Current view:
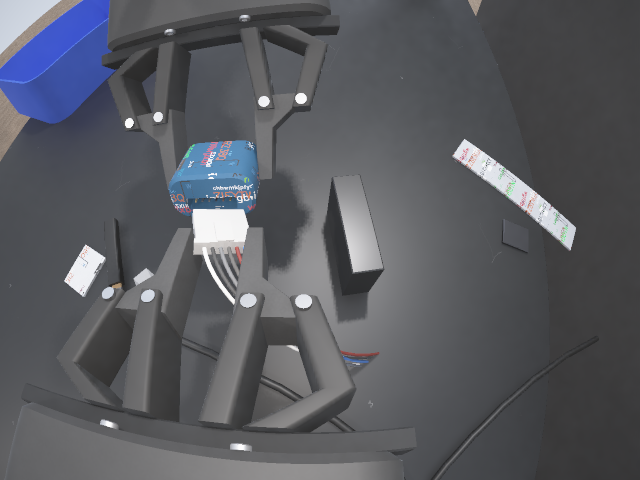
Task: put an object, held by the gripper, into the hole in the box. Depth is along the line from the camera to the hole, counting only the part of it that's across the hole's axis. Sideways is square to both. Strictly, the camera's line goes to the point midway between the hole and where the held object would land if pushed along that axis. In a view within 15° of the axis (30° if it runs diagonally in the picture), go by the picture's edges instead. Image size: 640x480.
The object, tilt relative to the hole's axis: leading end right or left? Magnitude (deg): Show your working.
Leading end at (218, 214)
10 mm back along its center line: (221, 230)
If it were straight, that would be at (213, 231)
The difference has a component of 7.3 px right
At about 2.58 px/mm, that's 7.3 / 2.58 = 2.8 mm
Its back end leans asin(2.8 / 10) = 16° that way, so its leading end points left
So: Left, 16°
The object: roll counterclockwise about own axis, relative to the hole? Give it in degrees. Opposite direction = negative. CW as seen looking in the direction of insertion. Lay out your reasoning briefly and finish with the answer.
Across its leading end, its midline runs from (192, 214) to (243, 214)
Matched to the hole, that would run from (193, 220) to (243, 208)
So it's rolled about 17° clockwise
So: -17
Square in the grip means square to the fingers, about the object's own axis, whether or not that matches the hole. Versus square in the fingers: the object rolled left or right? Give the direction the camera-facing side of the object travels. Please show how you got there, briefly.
Across its leading end, its midline runs from (192, 214) to (243, 214)
Square in the fingers, that would run from (193, 220) to (243, 208)
So it's rolled about 17° right
So: Right
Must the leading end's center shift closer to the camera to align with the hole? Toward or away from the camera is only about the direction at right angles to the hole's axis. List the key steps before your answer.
Leading end at (218, 214), hole at (211, 203)
Gap along the axis ≈ 3.4 mm
Pushed straight in, it lands at (219, 208)
Its miss has a component of 3.1 px farther from the camera
Scale that way ≈ 1.83 px/mm
Offset = 3.1 / 1.83 = 1.7 mm
So: Yes
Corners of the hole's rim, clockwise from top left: (186, 198), (236, 196), (238, 208), (189, 209)
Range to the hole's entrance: 13.3 cm
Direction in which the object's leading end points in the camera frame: [-0.32, -0.67, 0.67]
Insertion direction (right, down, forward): [-0.01, -0.71, 0.71]
